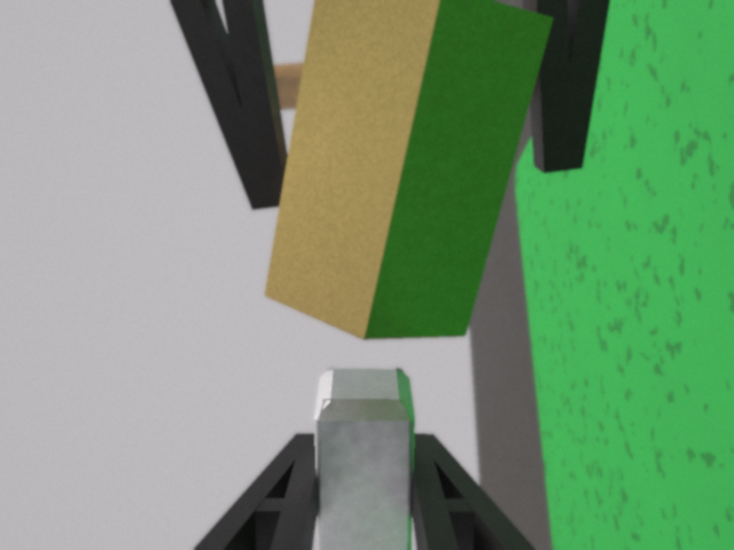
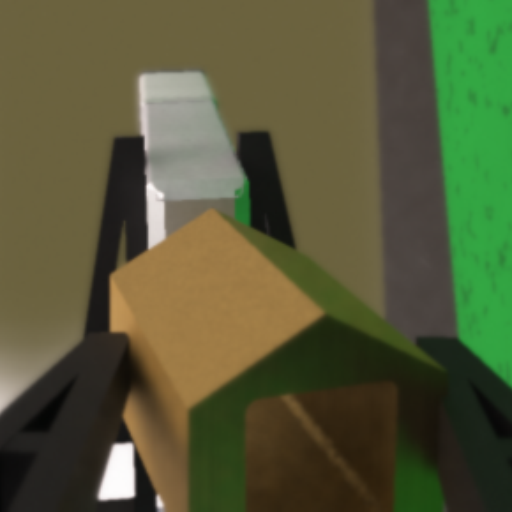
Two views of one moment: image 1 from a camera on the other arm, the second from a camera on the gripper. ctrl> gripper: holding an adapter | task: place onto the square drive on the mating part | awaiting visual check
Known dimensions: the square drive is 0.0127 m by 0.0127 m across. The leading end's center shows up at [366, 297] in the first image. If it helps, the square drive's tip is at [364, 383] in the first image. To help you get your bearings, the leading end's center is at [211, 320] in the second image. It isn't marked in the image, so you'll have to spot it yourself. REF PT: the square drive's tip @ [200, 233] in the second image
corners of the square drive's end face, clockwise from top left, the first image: [327, 365], [402, 365], [406, 402], [322, 402]
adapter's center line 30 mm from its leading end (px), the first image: [424, 33]
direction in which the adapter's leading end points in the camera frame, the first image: [-0.20, 0.93, 0.31]
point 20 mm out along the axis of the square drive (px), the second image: [211, 289]
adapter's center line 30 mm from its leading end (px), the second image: [306, 445]
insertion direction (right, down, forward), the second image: [-0.13, -0.16, 0.98]
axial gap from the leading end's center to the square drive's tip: 14.2 mm
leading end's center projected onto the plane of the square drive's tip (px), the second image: [203, 278]
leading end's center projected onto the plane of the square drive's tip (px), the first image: [366, 404]
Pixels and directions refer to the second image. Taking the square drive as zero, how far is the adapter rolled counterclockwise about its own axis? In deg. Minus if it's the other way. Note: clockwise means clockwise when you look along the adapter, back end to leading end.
-2
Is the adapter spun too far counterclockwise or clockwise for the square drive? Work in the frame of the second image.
Clockwise
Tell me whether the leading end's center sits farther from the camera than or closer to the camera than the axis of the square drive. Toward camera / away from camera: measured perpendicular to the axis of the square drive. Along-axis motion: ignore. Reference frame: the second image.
farther
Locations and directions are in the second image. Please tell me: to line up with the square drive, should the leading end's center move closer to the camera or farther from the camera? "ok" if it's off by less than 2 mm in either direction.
closer
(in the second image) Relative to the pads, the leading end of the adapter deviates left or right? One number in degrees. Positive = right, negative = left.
-19
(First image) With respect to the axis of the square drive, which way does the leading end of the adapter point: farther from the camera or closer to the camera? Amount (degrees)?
0°
